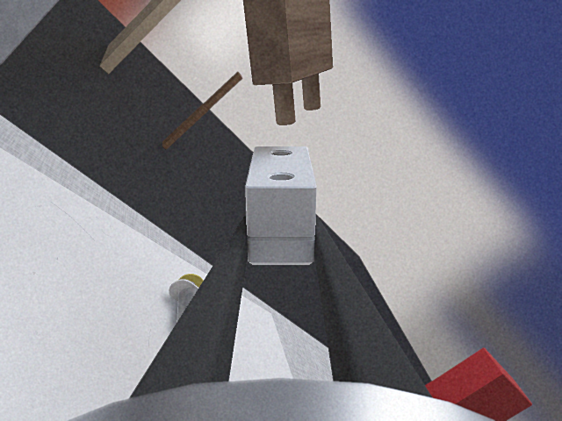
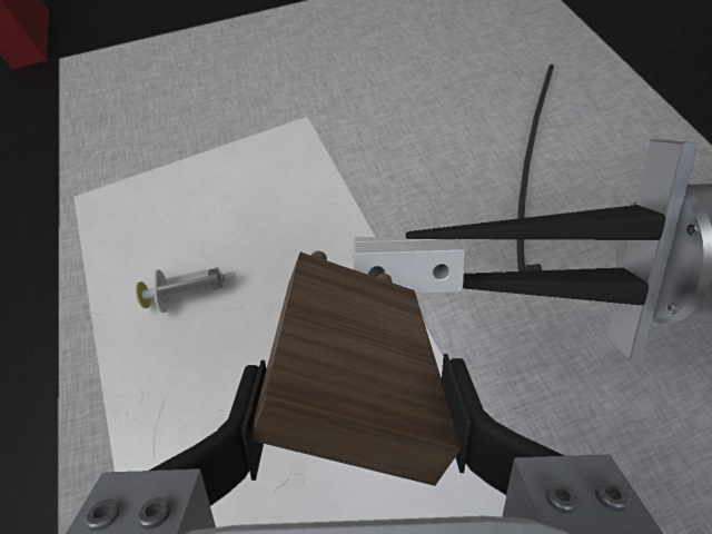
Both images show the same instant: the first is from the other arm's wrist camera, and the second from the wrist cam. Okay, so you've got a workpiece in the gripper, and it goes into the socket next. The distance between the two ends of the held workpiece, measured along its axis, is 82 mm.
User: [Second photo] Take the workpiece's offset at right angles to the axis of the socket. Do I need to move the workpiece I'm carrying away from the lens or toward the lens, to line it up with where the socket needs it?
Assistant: I need to move it away from the lens.

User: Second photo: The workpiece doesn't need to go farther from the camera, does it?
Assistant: Yes, it does.

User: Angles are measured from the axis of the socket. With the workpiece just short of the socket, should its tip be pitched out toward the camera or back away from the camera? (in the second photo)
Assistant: Back away from the camera

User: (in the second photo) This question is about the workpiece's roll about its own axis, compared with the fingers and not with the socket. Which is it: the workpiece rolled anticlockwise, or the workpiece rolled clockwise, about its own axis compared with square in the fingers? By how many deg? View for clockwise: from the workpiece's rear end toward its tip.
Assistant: Clockwise, 23°

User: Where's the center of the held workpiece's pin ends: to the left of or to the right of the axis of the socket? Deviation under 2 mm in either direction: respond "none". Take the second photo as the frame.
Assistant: Left

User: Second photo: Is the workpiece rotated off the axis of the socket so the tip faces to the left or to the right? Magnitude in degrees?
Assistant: Right, 1°

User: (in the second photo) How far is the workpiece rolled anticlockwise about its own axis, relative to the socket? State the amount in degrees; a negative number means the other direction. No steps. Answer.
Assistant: -23

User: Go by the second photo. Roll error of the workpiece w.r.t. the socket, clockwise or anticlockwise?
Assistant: Clockwise
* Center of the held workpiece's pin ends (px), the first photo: (300, 116)
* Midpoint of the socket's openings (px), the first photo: (280, 163)
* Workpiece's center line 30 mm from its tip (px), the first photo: (292, 24)
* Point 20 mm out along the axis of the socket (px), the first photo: (280, 97)
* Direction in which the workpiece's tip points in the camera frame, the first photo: [0.09, 0.93, 0.37]
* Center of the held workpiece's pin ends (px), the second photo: (351, 269)
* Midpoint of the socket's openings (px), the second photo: (409, 273)
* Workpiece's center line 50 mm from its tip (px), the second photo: (354, 350)
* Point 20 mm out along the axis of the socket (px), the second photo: (417, 293)
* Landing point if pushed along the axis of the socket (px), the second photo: (351, 259)
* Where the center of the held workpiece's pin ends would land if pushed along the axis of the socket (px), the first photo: (299, 145)

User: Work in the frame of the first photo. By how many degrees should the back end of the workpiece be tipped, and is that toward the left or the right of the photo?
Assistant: 5°, toward the right.
